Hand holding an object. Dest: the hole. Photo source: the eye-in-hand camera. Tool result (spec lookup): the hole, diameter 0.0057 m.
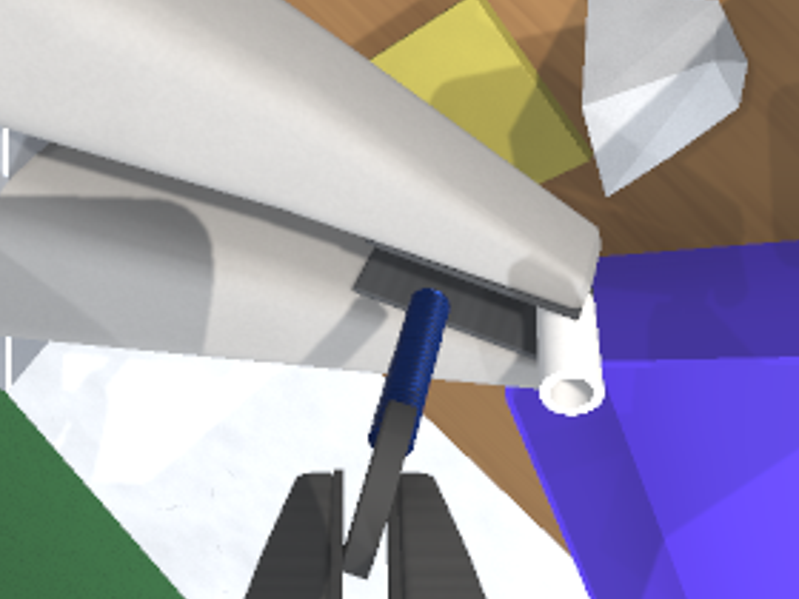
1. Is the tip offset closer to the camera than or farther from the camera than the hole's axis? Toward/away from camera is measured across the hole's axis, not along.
closer

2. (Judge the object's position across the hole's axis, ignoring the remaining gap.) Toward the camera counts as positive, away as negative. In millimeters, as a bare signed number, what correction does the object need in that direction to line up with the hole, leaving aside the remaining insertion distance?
-17

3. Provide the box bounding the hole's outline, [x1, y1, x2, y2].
[549, 377, 594, 408]

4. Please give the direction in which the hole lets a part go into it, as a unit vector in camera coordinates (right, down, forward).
[0.09, -0.59, 0.80]

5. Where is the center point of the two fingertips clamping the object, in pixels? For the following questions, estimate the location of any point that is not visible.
(365, 491)

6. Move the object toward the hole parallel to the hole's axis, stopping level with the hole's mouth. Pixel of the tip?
(431, 290)

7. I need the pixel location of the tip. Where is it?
(430, 302)

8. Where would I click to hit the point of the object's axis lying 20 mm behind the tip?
(394, 428)

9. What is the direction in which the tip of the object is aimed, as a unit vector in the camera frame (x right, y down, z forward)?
[0.23, -0.58, 0.78]

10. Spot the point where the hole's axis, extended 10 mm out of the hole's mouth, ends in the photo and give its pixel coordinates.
(576, 454)

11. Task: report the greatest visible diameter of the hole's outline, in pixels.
45

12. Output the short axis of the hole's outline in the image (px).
31
